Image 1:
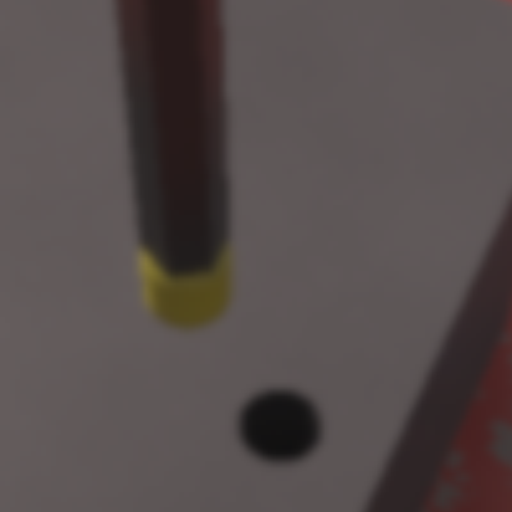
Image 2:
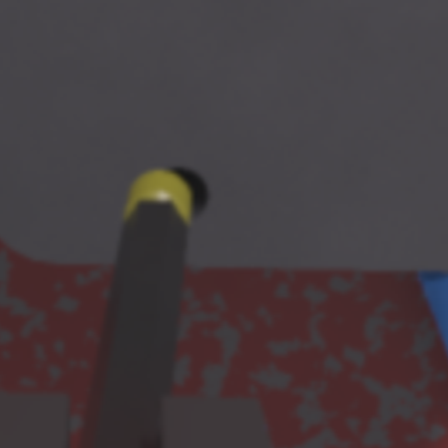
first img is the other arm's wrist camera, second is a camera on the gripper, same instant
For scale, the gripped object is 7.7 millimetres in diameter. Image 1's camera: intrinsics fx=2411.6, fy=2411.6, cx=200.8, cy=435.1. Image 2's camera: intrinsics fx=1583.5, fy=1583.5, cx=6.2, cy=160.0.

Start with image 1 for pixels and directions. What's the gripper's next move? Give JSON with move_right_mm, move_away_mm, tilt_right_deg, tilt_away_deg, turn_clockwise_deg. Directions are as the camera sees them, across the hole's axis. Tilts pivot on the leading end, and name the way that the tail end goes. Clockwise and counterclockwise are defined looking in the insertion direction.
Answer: {"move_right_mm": 8.7, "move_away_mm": -0.1, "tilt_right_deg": 2, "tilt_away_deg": 4, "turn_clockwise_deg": 0}
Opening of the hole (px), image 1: [280, 425]
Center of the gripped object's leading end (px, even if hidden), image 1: [188, 296]
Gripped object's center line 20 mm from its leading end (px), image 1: [180, 171]
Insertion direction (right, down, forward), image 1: [0.00, 0.50, 0.87]
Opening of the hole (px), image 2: [178, 195]
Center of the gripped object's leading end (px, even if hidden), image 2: [159, 197]
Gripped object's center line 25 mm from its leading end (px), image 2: [147, 279]
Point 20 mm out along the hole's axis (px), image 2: [183, 252]
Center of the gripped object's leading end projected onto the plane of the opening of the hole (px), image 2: [156, 140]
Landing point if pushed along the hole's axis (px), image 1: [188, 422]
